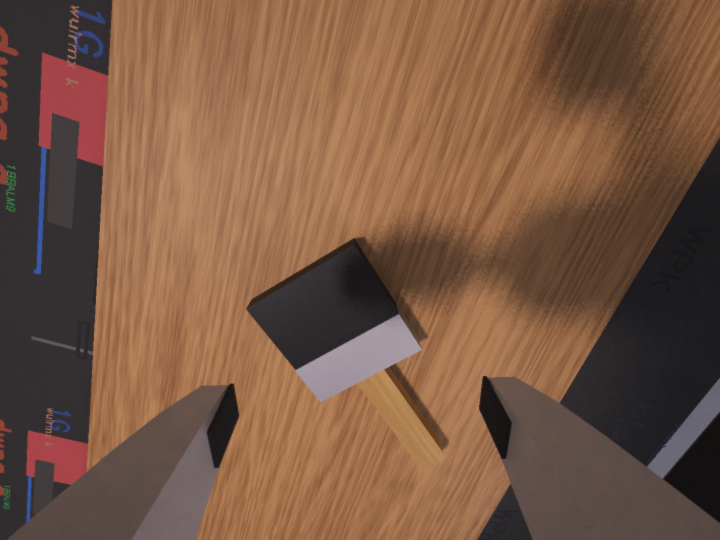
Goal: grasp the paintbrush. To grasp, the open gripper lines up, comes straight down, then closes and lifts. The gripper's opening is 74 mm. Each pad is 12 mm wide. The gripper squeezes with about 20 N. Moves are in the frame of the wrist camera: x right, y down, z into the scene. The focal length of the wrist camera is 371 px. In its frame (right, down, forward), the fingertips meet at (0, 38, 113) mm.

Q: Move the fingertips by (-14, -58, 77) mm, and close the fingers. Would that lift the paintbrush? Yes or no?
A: No

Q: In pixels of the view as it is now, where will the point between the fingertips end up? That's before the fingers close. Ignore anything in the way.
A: (331, 231)

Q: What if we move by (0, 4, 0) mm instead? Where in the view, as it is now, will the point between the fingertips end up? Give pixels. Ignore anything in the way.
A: (359, 407)

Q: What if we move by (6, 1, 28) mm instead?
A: (374, 374)

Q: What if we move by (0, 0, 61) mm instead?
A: (359, 351)

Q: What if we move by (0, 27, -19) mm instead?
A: (358, 527)

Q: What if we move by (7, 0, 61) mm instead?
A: (375, 351)

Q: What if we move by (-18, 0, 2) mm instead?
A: (301, 393)

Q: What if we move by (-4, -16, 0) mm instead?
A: (346, 343)

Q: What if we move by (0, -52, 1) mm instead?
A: (359, 225)
